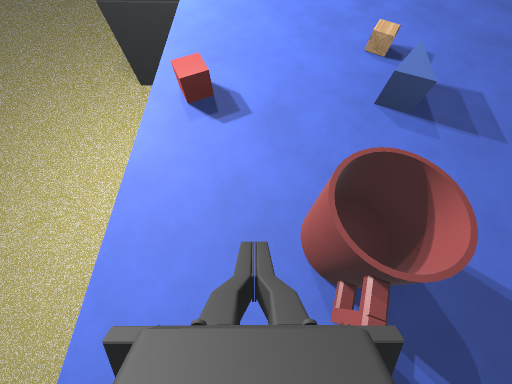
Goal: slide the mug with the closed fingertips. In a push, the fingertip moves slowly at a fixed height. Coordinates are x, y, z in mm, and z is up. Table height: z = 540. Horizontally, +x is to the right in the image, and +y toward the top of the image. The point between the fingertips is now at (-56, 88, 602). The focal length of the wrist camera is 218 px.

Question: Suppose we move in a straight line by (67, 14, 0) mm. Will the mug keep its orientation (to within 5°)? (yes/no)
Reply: yes

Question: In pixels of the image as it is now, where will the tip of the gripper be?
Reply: (361, 230)

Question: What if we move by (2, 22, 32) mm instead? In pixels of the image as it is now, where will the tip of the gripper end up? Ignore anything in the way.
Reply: (258, 196)

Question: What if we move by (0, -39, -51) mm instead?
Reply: (254, 320)

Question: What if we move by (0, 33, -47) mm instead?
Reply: (254, 223)

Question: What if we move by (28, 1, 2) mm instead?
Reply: (301, 251)
